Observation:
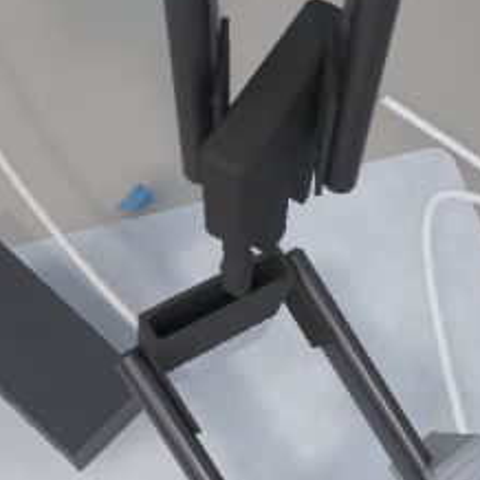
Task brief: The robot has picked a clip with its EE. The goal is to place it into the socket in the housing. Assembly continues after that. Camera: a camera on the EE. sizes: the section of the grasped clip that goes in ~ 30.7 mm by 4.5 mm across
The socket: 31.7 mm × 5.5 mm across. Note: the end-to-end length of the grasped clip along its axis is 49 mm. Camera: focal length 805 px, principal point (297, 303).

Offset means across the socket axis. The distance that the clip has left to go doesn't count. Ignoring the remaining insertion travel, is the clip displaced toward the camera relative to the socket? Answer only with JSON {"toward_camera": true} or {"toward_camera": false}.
{"toward_camera": false}
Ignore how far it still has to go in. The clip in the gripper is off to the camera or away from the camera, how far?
Away from the camera, 9.3 mm.
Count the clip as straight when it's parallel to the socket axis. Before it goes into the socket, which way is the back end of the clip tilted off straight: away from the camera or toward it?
The back end is tilted 4° away from the camera.
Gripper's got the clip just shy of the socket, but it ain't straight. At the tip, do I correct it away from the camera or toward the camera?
Away
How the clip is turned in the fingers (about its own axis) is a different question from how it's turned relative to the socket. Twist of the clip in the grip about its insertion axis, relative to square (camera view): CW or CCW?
CW
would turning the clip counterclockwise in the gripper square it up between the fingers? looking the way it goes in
yes
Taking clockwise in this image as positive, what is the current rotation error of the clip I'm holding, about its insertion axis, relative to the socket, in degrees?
-29°
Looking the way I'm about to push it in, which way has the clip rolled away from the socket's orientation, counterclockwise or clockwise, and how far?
Counterclockwise, 29°.
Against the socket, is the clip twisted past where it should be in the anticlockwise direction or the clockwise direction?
anticlockwise
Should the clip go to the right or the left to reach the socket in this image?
The left
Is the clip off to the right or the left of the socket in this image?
The right
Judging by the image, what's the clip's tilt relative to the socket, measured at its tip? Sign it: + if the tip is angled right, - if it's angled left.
8°
